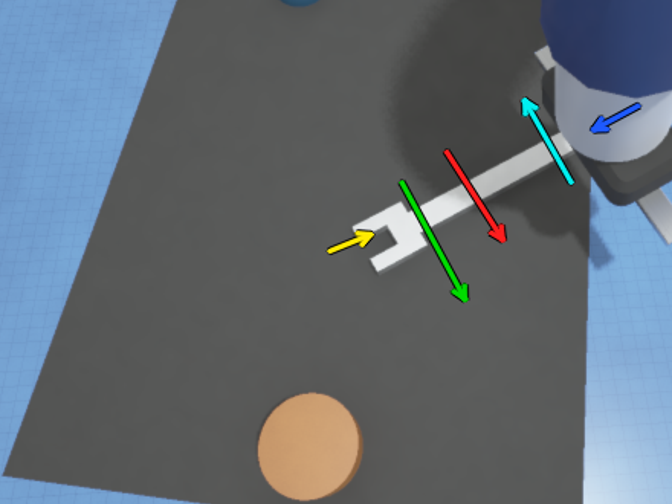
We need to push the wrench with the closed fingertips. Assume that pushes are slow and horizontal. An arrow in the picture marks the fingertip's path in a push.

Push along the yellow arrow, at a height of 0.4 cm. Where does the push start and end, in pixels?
From [329, 251] to [371, 234]

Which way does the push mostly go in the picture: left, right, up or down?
right

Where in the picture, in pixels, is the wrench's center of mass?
[477, 191]

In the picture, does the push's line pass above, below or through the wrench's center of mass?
Through it

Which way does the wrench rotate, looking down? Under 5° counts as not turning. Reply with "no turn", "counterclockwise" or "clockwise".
no turn
